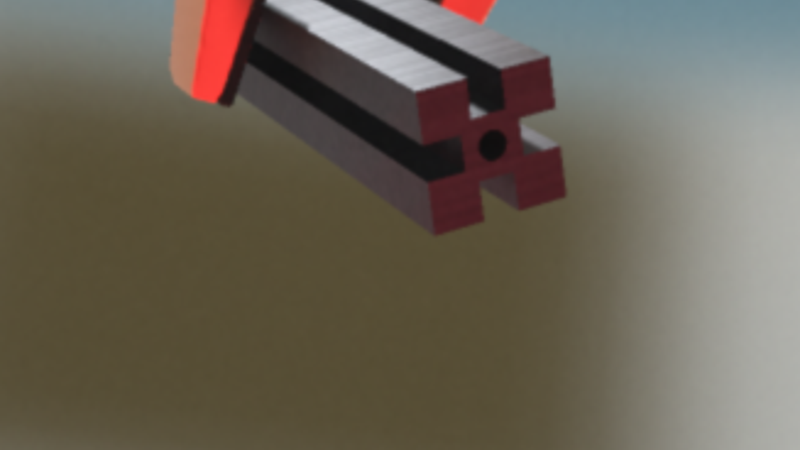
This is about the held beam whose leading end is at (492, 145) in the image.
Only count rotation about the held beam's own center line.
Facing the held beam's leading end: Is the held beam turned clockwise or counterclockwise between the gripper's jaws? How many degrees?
27° counterclockwise
